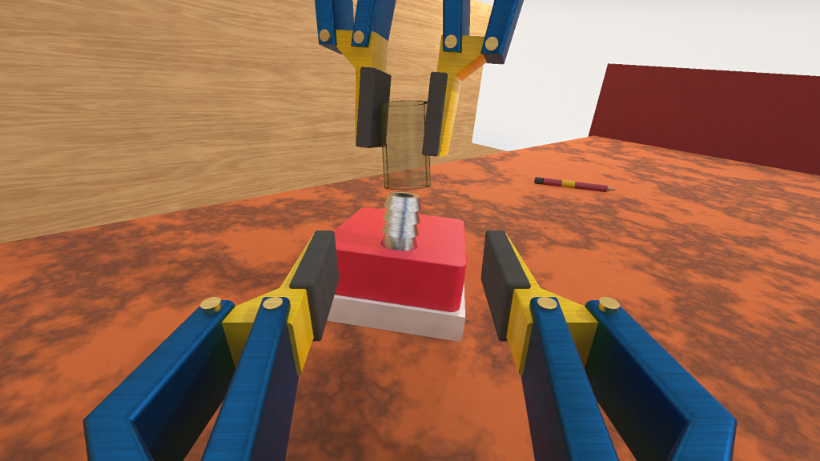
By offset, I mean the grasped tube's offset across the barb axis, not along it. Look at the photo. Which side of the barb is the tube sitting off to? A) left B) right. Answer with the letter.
B

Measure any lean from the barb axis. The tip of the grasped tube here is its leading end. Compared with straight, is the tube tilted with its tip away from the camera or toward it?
It's tilted with its tip toward the camera.

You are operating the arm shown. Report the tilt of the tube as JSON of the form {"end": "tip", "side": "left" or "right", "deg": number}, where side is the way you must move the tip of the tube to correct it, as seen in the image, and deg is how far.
{"end": "tip", "side": "left", "deg": 8}

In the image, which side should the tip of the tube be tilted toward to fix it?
Left
